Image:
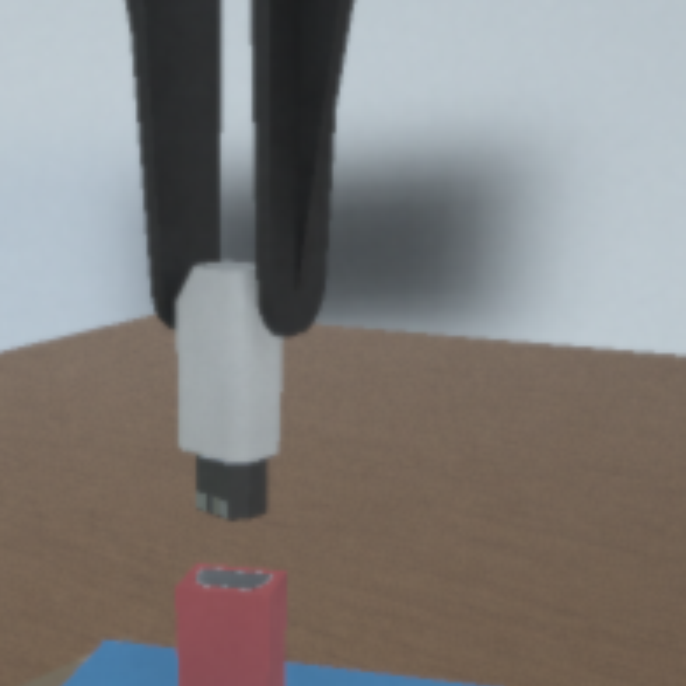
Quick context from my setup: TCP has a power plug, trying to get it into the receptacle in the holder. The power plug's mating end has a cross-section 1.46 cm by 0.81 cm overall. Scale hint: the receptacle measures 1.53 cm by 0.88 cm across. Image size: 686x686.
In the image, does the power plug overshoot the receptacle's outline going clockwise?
Yes.
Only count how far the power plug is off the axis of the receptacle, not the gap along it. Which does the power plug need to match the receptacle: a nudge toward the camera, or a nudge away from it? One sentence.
It needs a nudge away from the camera.
